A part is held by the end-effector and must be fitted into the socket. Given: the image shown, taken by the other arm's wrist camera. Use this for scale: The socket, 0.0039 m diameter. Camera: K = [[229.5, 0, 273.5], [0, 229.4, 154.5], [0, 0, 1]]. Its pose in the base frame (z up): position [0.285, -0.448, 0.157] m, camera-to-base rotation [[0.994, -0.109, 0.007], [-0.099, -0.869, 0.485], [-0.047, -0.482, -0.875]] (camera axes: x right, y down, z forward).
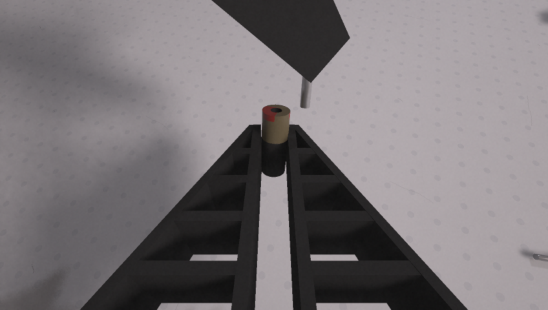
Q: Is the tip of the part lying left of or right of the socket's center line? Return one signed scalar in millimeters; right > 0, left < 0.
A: 9.5
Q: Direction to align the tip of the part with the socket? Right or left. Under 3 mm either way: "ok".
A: left
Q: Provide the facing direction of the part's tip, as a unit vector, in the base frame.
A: [-0.11, -0.50, -0.86]
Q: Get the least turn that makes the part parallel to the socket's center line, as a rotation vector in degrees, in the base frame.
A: [5, 0, -1]
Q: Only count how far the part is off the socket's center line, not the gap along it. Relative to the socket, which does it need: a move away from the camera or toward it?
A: toward
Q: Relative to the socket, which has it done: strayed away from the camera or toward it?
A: away
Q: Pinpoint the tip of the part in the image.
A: (304, 106)
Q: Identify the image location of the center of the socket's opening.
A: (276, 110)
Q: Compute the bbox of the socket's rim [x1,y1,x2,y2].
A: [270, 107, 282, 112]
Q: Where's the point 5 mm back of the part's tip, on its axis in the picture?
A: (306, 92)
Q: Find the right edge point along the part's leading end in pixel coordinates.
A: (309, 107)
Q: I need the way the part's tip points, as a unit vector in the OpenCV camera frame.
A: [-0.02, 0.86, 0.50]
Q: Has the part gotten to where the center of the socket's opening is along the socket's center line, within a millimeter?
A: yes
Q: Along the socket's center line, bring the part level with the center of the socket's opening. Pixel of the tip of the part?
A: (304, 108)
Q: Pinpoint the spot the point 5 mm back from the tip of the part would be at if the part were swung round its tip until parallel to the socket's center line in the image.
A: (306, 92)
